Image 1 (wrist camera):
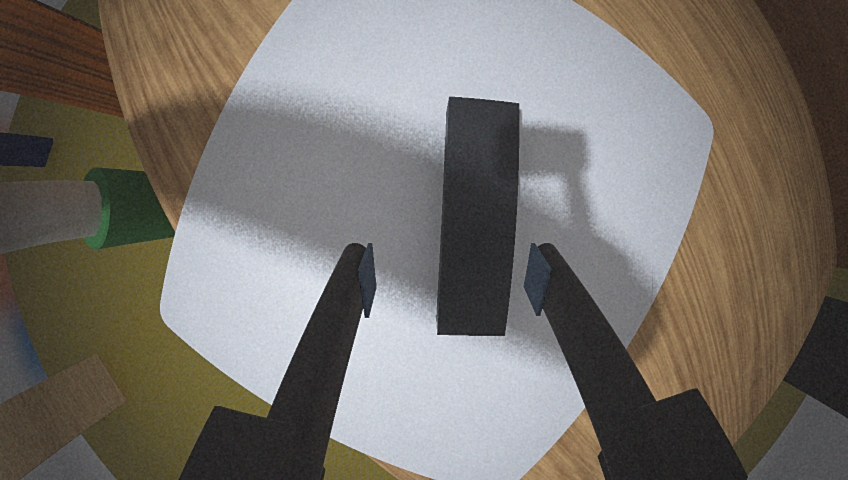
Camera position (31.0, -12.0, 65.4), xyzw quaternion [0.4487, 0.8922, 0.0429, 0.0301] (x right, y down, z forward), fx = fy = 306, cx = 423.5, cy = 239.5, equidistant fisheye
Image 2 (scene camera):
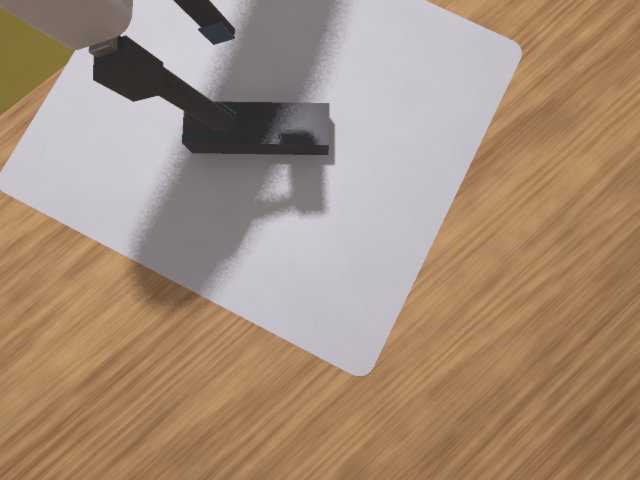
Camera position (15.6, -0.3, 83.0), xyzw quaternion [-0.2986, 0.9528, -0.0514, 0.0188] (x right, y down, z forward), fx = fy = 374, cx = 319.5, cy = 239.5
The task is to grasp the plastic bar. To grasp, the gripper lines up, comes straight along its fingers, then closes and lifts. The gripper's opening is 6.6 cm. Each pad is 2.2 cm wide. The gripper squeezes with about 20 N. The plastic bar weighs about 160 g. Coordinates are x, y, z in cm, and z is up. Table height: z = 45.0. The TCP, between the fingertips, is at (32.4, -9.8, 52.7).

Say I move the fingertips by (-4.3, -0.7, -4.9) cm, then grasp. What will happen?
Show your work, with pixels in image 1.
Open fingertips: (424, 183) and (534, 185)
Their height above the table: 2.7 cm
Way in: clear.
The fingers overlap it by 0.7 cm from their tips.
Width at the pads: 4.2 cm
Once gripped, the pads press on it about 5° from head-on.
Weight: about 160 g
Center of mass: (476, 217)
The pads can hold that.
Answer: It's held firmly, and lifts cleanly.
